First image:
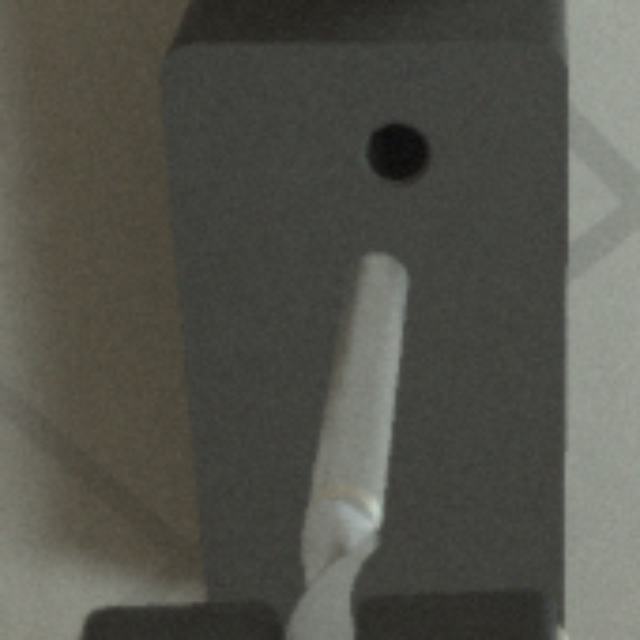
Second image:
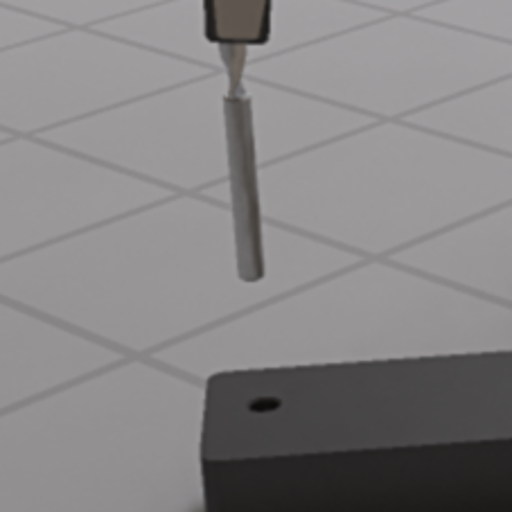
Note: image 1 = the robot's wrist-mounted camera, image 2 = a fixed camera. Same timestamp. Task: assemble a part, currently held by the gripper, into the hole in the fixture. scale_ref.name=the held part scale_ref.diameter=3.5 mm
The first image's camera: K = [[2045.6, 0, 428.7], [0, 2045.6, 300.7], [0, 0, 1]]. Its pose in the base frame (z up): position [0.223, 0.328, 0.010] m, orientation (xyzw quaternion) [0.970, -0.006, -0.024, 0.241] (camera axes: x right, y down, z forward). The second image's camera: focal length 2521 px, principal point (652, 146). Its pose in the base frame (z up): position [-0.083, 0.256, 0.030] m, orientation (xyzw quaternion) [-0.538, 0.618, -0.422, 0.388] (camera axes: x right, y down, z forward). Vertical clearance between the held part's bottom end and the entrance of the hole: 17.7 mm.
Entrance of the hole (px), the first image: (395, 154)
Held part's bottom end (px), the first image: (377, 278)
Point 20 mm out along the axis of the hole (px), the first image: (375, 299)
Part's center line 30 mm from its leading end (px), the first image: (333, 590)
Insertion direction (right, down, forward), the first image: [0.04, -0.47, 0.88]
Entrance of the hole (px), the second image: (264, 404)
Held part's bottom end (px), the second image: (252, 277)
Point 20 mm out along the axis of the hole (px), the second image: (251, 260)
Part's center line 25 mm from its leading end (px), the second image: (236, 90)
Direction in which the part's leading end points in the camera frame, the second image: [0.02, 0.94, 0.34]
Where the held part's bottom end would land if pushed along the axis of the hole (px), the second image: (262, 404)
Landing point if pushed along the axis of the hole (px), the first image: (395, 152)
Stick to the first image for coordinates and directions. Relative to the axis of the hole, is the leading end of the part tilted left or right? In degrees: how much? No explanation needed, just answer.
0°
